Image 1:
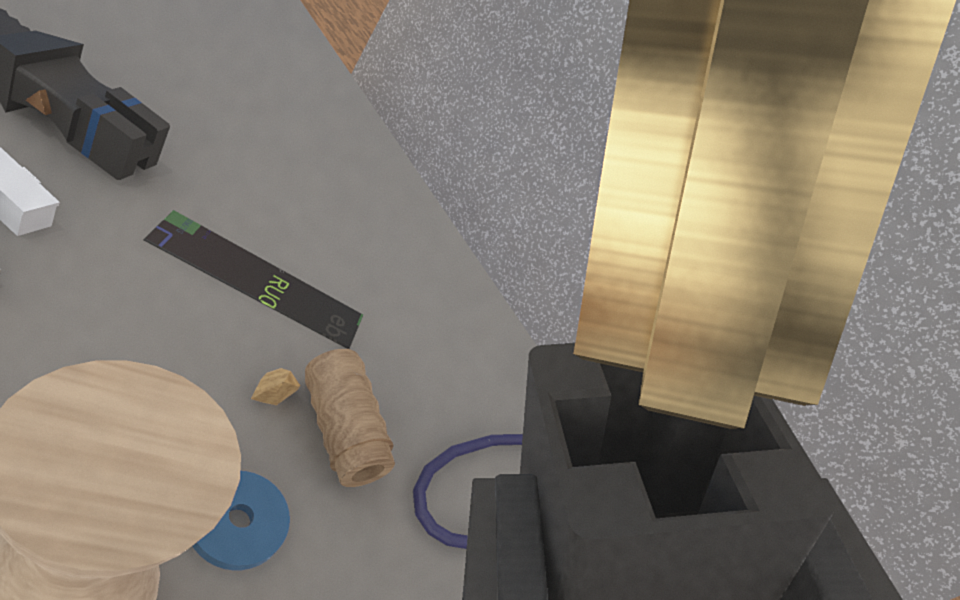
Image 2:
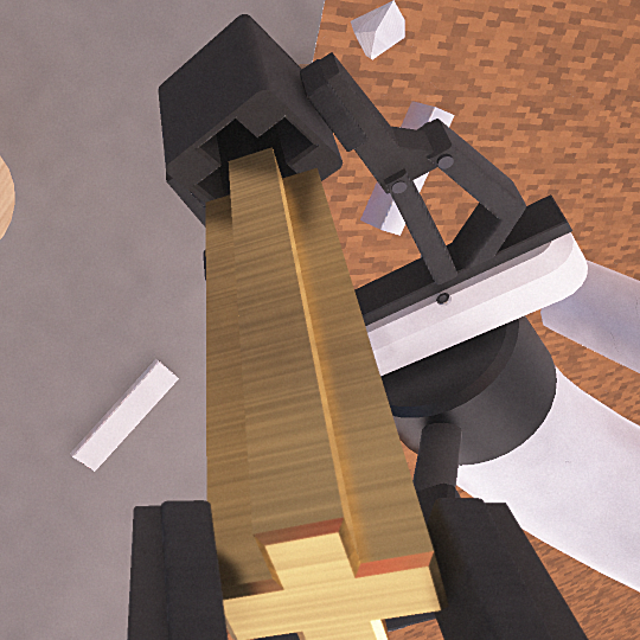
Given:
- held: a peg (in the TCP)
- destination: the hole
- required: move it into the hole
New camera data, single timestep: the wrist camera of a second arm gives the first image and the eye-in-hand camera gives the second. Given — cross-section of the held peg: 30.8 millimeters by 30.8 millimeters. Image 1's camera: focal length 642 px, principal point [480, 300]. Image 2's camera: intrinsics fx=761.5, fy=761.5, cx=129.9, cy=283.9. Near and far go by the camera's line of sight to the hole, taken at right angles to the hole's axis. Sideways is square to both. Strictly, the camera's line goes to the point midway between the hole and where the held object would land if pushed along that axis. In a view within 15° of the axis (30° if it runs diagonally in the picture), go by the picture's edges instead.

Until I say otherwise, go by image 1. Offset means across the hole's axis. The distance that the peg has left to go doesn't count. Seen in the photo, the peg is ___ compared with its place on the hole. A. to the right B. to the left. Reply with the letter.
A
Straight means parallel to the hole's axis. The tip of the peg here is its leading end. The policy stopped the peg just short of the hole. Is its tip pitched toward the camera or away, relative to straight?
Its tip is pitched toward the camera.
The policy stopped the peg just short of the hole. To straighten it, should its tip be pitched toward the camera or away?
Its tip should be pitched away from the camera.
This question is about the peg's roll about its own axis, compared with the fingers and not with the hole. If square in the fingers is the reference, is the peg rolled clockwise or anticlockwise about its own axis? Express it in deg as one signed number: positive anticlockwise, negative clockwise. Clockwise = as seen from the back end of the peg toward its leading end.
+21.7
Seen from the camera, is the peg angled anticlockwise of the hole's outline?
No
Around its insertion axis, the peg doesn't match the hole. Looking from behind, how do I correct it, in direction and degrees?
Counter-clockwise by 23.8°
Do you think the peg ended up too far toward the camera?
Yes
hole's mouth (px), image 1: [664, 419]
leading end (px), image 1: [688, 365]
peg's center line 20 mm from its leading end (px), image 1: [721, 227]
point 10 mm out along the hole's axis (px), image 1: [677, 374]
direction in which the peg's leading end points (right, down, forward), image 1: [-0.08, 0.91, 0.40]
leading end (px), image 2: [266, 202]
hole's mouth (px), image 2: [254, 166]
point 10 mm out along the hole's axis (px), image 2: [259, 189]
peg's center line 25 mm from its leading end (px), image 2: [273, 247]
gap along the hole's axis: 13.8 mm
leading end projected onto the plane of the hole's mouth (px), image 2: [258, 170]
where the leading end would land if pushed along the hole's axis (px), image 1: [669, 430]
